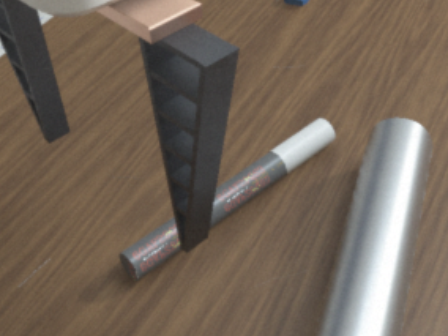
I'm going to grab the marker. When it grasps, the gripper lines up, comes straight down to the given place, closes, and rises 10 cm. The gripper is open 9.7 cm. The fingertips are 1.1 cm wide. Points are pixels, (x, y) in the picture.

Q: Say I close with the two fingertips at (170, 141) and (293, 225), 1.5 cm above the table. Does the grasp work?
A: No
